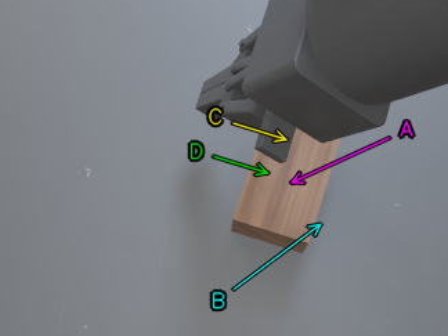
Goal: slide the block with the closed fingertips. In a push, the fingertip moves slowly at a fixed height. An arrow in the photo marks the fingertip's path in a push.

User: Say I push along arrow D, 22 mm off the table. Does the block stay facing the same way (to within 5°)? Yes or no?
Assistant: Yes
